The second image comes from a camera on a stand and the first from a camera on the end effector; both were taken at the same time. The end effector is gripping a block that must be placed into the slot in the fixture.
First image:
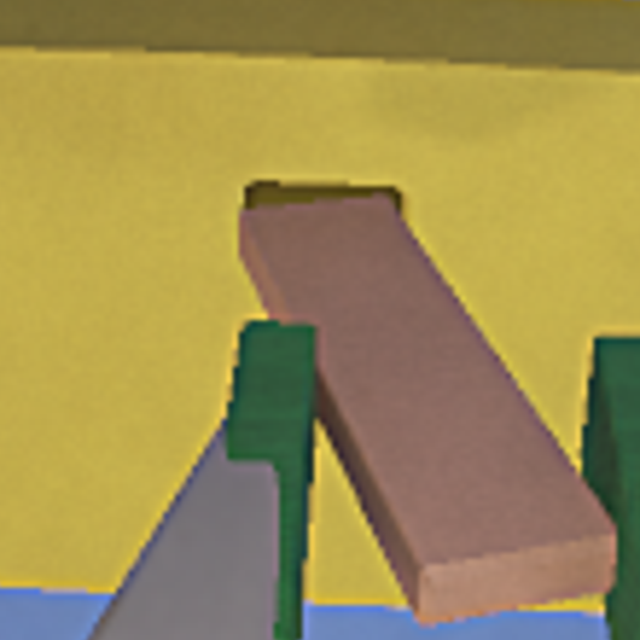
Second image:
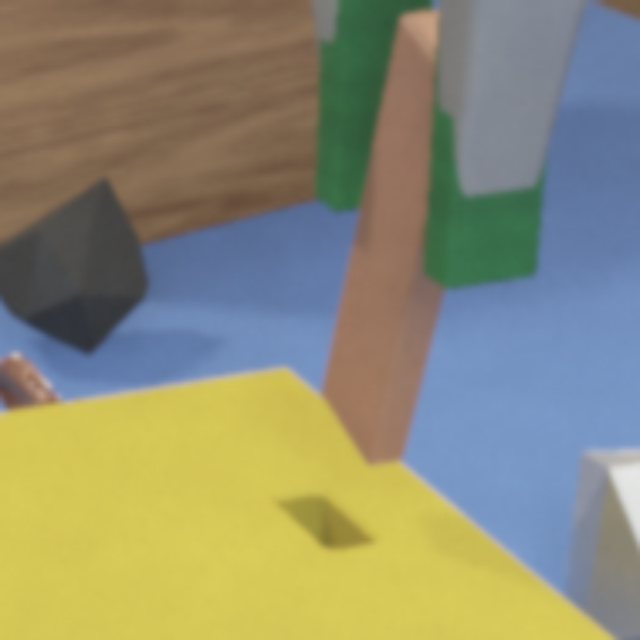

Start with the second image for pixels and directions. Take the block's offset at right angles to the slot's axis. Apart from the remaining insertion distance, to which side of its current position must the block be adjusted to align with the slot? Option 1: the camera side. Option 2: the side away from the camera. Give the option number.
1
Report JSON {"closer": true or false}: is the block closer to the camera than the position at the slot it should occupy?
{"closer": false}
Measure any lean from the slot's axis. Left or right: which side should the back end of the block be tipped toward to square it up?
Left
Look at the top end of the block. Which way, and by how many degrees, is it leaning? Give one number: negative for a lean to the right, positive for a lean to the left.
-8.0°
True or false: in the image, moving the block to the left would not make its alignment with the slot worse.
True
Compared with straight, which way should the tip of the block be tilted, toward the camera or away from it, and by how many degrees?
Toward the camera, 15.8°
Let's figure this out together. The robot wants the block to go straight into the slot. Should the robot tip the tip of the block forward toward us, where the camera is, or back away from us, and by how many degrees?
Forward toward us, 15.8 degrees.
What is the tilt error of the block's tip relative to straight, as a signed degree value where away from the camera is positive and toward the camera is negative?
+15.8°
